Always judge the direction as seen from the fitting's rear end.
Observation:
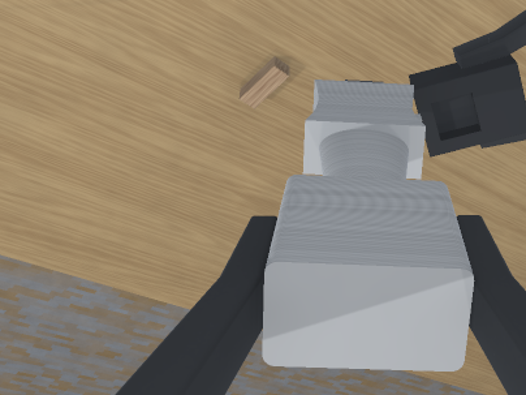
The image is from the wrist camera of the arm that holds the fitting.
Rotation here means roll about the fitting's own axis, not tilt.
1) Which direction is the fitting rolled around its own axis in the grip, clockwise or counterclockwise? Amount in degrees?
3 degrees clockwise
